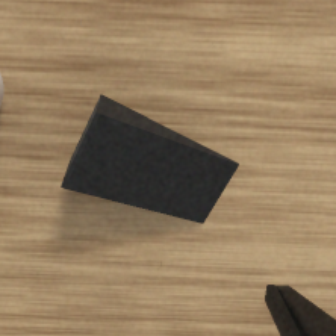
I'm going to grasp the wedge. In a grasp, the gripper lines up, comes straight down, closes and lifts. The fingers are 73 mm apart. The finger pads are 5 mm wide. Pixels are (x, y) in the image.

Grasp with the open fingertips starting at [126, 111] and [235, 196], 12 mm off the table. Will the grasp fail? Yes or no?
Yes
